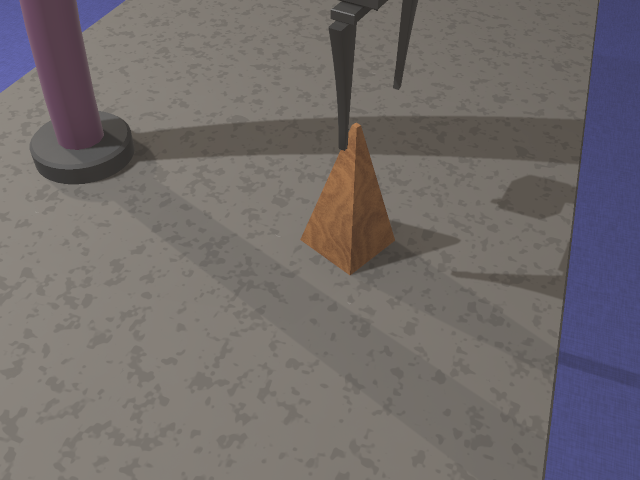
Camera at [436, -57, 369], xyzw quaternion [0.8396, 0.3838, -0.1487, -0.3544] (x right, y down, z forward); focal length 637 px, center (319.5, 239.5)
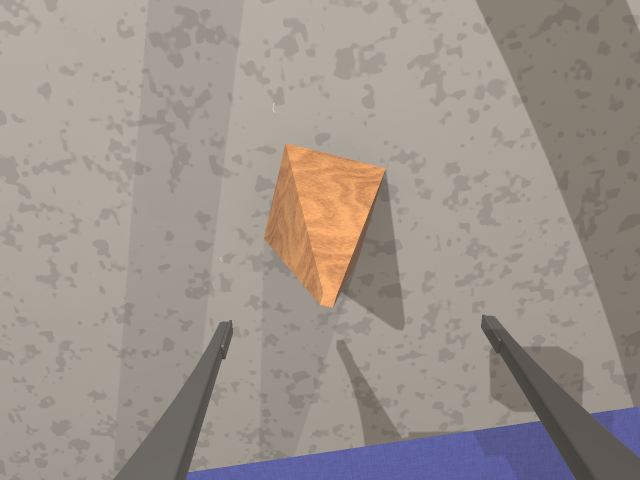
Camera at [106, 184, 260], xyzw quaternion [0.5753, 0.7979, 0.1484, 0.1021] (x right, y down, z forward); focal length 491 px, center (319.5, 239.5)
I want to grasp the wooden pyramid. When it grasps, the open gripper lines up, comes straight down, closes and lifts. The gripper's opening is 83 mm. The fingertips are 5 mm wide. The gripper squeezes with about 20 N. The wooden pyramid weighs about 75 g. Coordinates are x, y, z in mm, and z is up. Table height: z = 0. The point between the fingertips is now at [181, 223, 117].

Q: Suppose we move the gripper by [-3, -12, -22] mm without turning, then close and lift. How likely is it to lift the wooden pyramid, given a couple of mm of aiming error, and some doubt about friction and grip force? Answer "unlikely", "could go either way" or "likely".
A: likely

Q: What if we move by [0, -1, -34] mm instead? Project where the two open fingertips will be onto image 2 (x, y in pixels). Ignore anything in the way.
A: [242, 281] and [451, 276]

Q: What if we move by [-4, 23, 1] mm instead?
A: [303, 336] and [550, 330]

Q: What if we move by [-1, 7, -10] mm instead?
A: [258, 314] and [492, 309]

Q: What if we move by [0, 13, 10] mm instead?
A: [266, 354] and [528, 348]

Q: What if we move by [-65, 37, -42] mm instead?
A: [388, 153] and [607, 148]

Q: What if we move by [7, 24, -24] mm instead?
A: [296, 326] and [508, 322]

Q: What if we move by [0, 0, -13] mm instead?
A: [238, 307] and [469, 302]

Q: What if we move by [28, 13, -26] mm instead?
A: [257, 359] and [462, 354]
